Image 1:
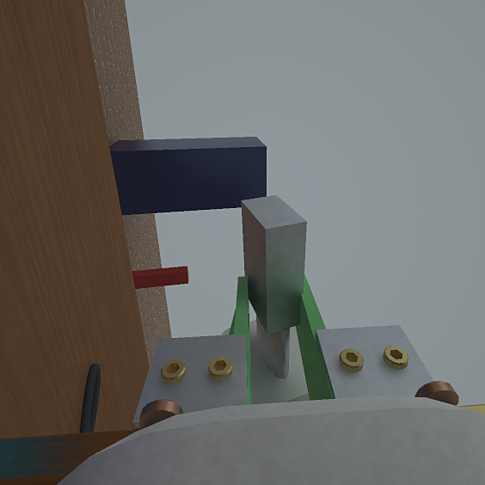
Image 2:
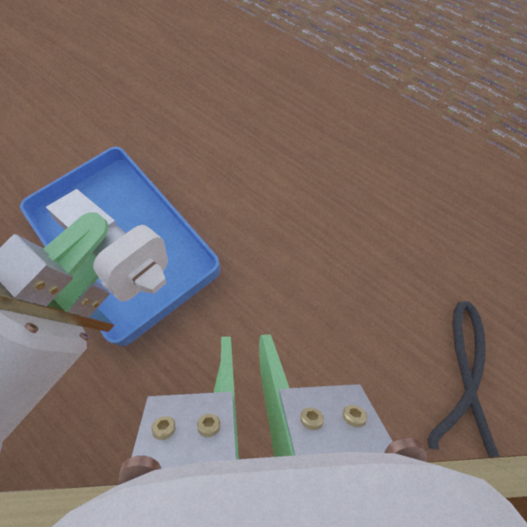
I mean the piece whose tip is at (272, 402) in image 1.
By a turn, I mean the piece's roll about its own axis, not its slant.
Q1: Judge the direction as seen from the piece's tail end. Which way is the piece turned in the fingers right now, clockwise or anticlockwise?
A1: Anticlockwise
